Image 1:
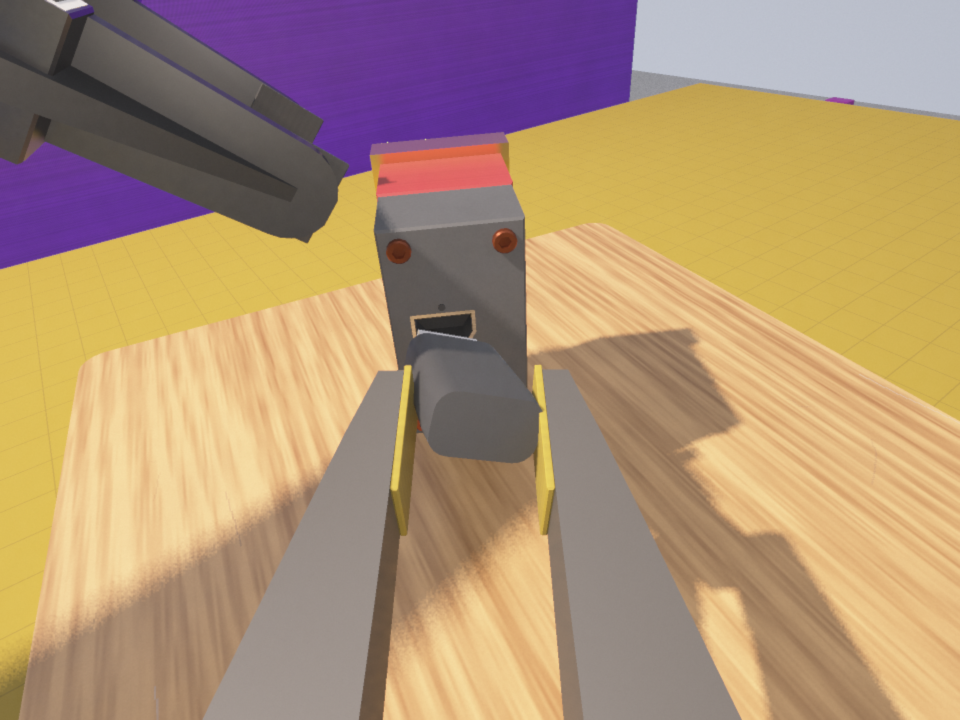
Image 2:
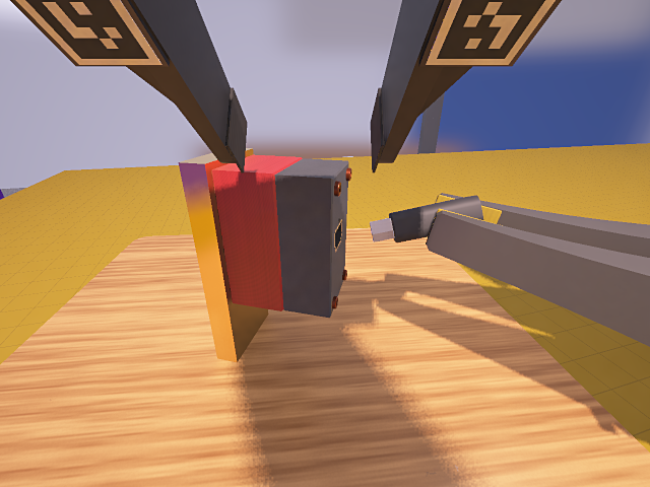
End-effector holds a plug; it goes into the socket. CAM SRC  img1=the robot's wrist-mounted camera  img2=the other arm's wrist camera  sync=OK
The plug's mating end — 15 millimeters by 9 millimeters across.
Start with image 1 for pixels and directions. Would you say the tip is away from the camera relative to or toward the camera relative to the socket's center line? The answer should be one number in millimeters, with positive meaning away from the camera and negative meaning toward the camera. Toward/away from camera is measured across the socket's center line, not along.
-4

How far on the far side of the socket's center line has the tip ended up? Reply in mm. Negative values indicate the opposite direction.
-4

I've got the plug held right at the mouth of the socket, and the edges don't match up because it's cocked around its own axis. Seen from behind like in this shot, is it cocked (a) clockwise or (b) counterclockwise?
a

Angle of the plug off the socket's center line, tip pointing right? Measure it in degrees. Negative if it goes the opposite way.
-9

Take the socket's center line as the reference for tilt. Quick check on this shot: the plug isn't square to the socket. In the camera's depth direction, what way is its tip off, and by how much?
Away from the camera, 16°

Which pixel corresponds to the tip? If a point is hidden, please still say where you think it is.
[443, 351]

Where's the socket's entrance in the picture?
[444, 330]

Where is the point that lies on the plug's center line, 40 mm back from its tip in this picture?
[481, 417]

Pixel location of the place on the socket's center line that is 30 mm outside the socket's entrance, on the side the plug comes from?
[450, 399]

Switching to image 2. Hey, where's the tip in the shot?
[371, 231]

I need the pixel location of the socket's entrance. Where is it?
[338, 235]

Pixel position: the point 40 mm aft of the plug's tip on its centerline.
[462, 213]

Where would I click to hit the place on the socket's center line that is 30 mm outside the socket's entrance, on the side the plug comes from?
[403, 242]

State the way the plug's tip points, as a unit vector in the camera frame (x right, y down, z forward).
[-0.96, 0.20, 0.18]

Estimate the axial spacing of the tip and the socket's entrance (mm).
15 mm

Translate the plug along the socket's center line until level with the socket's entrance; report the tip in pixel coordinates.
[338, 228]

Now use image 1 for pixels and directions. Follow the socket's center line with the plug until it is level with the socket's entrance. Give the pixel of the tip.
[440, 318]
